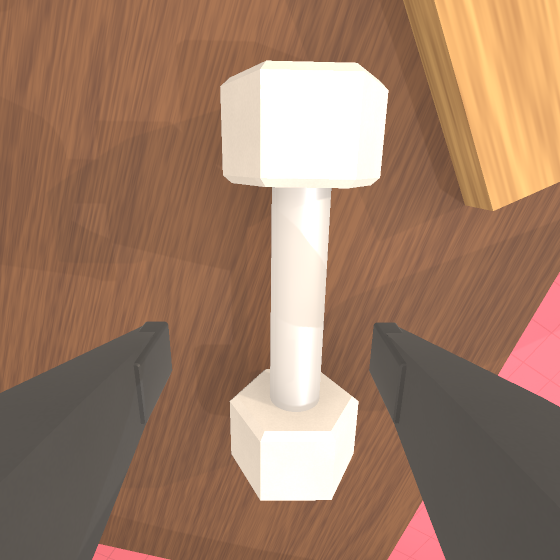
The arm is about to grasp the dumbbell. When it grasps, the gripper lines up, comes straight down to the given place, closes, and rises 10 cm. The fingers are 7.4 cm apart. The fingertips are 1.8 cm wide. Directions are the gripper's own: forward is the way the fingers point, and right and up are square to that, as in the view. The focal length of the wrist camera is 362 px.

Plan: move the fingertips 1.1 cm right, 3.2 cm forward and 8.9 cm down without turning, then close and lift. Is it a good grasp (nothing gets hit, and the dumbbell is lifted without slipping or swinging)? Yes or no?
No

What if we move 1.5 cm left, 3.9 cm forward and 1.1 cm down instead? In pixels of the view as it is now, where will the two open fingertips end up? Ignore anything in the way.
[162, 329] and [317, 329]

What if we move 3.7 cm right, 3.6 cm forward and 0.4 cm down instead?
[271, 318] and [428, 319]
